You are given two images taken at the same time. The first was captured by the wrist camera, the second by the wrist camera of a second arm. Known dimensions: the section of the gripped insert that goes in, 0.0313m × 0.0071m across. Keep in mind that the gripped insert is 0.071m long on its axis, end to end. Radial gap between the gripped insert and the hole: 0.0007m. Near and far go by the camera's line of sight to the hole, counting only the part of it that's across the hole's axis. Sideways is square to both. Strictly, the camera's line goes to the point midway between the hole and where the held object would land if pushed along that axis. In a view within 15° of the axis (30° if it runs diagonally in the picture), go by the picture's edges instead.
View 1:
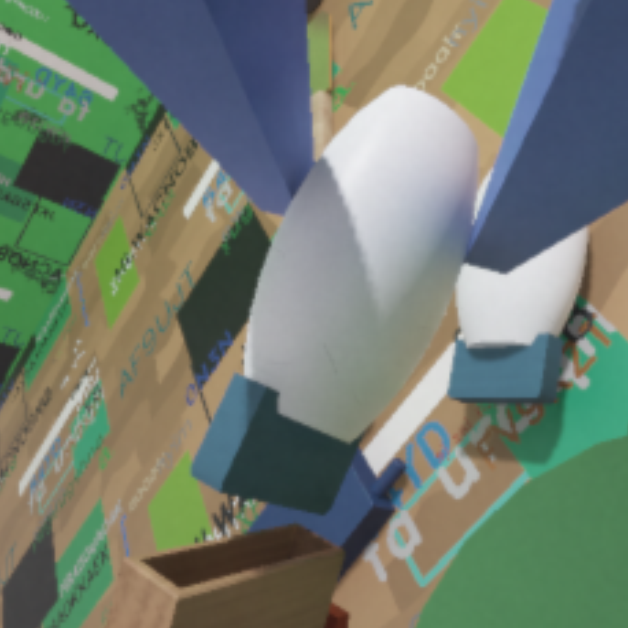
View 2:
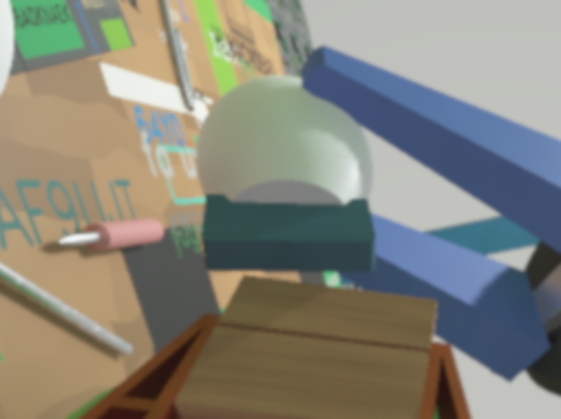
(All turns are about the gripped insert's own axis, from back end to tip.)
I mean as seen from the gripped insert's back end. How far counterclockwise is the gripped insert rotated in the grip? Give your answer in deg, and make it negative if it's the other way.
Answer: -29
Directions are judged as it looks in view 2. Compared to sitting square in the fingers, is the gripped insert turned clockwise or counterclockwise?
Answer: counterclockwise
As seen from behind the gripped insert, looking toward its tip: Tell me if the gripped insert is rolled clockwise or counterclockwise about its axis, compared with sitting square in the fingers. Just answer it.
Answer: clockwise
